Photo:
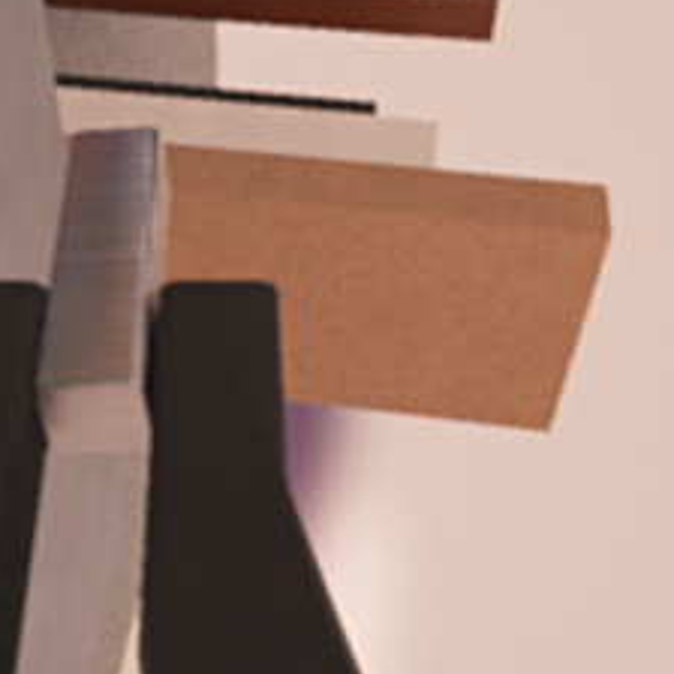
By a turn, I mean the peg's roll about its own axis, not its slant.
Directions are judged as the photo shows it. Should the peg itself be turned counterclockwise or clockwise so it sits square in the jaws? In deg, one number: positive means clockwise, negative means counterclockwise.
4
